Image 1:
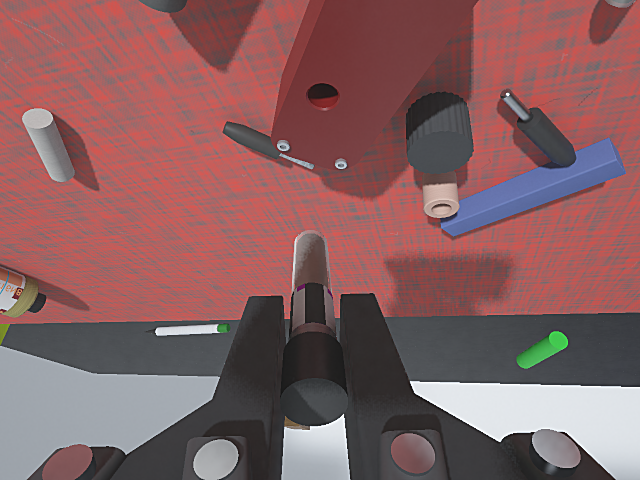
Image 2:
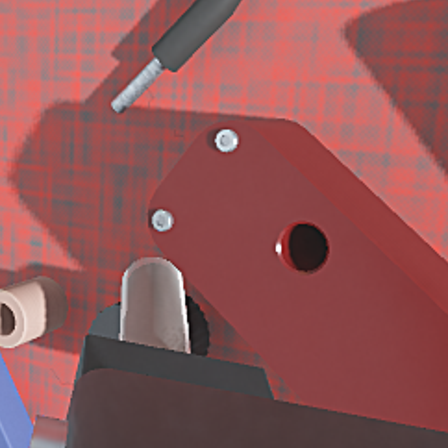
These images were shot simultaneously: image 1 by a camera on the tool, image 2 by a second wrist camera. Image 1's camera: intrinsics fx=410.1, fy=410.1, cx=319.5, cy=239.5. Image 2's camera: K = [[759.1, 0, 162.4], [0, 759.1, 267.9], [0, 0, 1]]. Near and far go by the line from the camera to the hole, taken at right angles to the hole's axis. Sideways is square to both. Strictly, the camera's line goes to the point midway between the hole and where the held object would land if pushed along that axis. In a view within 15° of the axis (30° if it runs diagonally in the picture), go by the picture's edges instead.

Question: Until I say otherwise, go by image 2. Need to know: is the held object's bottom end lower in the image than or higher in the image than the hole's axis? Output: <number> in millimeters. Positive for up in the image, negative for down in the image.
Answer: 5.0

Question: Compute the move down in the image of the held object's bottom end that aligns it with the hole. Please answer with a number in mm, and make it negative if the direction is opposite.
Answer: 5.0

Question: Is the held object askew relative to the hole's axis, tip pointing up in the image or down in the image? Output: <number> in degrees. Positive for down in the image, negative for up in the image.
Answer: -27.6

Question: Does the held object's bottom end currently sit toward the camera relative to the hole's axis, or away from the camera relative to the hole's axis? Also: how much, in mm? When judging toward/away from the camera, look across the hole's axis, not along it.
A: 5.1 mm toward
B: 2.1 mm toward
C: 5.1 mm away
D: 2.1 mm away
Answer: C

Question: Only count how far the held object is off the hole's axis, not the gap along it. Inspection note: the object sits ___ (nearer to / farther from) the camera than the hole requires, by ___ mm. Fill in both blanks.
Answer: Farther from, 5.1 mm

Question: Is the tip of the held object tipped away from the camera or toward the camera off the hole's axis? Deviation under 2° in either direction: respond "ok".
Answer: away

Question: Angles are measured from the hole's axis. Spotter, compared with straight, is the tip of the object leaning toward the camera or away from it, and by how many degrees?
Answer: Away from the camera, 20.4°
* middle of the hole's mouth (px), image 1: [322, 97]
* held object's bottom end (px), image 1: [310, 243]
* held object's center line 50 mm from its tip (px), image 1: [313, 393]
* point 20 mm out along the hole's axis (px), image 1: [317, 147]
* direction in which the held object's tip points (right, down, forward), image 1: [-0.03, -0.46, 0.89]
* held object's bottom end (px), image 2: [152, 281]
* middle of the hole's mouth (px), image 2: [302, 248]
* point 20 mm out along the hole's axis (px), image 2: [264, 266]
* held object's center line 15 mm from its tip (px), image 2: [154, 338]
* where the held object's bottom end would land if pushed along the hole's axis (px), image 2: [269, 234]
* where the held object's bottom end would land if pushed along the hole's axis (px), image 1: [323, 115]
